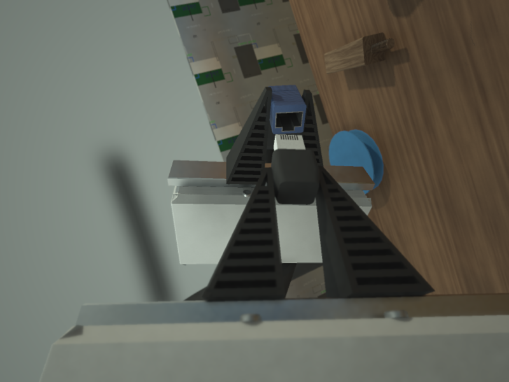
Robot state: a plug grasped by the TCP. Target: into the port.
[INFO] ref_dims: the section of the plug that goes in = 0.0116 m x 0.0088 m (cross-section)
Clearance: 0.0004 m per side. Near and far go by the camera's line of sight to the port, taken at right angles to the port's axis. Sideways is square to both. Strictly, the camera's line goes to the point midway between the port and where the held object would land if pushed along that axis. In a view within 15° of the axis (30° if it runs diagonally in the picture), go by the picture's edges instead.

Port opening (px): (288, 119)
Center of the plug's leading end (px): (287, 140)
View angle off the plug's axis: 35.4°
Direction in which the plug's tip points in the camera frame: [-0.02, -0.71, 0.70]
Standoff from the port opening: 14.0 mm
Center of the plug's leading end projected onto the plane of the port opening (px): (282, 125)
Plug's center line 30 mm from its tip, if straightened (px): (301, 185)
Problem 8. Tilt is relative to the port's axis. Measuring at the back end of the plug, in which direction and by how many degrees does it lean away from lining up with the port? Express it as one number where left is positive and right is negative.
+4.0°
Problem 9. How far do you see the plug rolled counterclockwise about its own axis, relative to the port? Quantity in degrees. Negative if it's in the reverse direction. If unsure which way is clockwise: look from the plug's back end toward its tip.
-4.0
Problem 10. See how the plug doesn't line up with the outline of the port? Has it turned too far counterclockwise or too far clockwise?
clockwise
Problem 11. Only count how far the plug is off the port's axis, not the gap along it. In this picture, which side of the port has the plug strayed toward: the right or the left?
It has strayed toward the left.
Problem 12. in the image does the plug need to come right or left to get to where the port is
right
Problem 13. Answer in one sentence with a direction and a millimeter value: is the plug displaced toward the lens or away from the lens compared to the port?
It is displaced 1.5 mm away from the lens.
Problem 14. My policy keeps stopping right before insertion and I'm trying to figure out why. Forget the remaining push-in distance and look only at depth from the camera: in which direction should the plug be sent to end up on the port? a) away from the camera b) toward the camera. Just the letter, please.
b
